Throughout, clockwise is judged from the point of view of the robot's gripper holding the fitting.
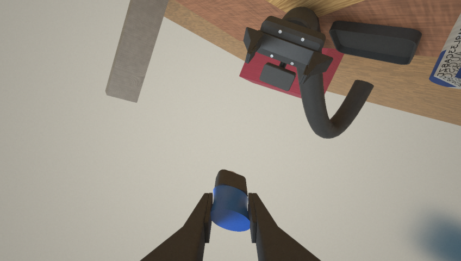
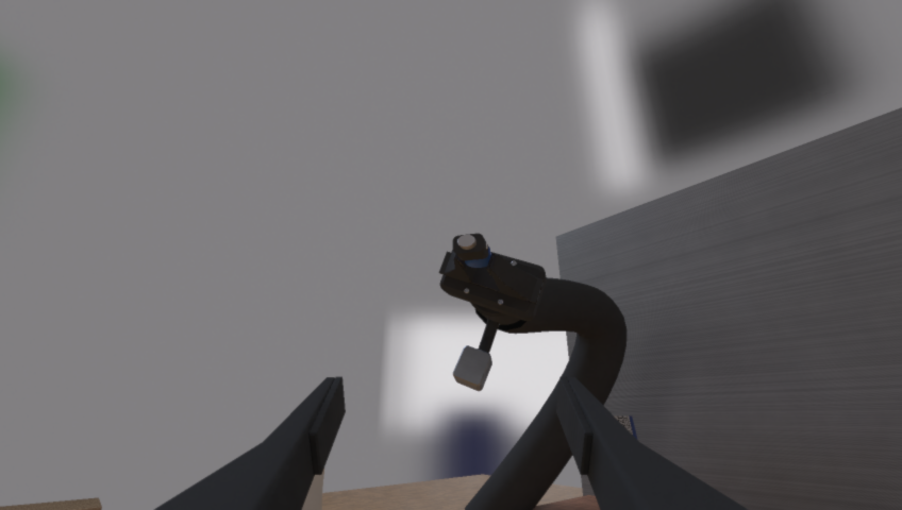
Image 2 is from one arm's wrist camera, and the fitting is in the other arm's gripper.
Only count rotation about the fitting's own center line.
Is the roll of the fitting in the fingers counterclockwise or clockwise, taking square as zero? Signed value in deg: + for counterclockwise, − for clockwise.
-22
